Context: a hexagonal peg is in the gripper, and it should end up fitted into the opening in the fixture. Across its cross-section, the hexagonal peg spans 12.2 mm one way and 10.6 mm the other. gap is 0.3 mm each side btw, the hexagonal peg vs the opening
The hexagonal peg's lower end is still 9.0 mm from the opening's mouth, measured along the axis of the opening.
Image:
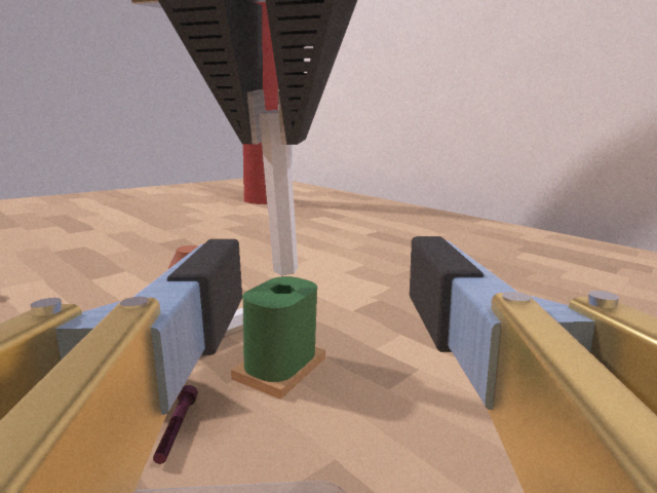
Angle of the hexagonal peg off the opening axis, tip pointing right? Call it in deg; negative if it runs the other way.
4.8
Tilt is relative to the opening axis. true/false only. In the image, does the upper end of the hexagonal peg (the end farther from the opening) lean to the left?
true
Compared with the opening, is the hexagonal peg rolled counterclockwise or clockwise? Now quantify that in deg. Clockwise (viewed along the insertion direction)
15.2° counterclockwise
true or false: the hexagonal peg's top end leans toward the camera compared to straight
true
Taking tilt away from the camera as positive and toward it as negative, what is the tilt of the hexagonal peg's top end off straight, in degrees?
-6.2°
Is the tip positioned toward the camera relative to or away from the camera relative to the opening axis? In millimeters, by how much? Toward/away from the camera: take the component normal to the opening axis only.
1.7 mm away
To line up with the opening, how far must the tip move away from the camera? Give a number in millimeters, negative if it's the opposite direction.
-1.7
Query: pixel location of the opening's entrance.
(283, 288)
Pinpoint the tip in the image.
(285, 270)
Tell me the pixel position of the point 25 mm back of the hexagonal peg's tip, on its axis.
(282, 222)
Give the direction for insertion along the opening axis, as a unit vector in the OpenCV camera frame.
[-0.04, 0.96, 0.29]
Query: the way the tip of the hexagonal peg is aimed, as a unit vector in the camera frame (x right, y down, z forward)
[0.03, 0.92, 0.40]
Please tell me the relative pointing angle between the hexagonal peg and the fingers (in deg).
0.0
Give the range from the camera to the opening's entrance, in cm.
21.4 cm
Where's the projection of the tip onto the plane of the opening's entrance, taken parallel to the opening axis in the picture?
(285, 287)
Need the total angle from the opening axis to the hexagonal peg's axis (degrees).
7.8
